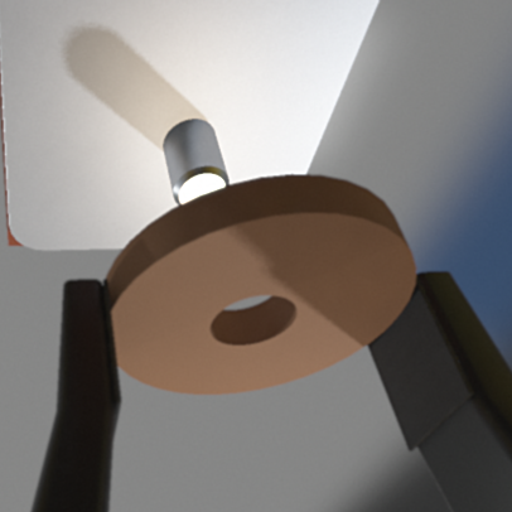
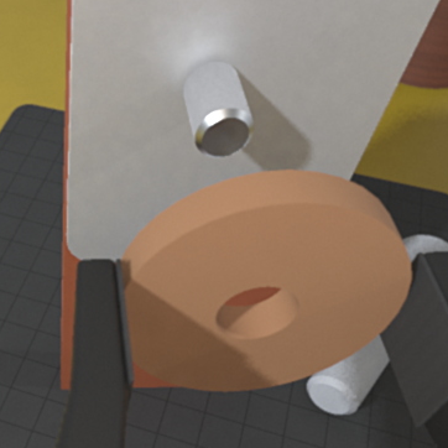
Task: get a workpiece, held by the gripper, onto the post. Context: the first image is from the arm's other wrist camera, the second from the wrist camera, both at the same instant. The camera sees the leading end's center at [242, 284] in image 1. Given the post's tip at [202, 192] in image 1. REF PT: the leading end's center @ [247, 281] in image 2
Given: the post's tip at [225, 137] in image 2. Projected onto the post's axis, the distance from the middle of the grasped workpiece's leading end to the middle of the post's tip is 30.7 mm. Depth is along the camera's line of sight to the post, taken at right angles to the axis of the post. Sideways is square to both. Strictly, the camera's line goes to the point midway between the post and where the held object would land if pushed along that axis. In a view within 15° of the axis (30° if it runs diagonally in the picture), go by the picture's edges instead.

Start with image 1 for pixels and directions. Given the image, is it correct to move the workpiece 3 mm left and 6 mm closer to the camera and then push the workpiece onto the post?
No. That move goes the wrong way. Tilt the workpiece's tail end 3° closer to the camera, pivoting on its leading end. Shift the workpiece 3 mm left and 6 mm farther from the camera. Then push it straight on.
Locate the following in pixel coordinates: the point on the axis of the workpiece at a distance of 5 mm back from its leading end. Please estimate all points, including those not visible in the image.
[249, 309]
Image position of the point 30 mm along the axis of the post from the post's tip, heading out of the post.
[231, 307]
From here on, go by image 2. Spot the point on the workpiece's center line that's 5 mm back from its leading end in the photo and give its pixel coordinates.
[253, 302]
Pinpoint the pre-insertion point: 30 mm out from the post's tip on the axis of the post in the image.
[257, 252]
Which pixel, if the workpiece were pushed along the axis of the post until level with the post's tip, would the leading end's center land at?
[217, 165]
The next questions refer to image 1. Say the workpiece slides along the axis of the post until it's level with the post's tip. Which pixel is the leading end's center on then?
[209, 165]
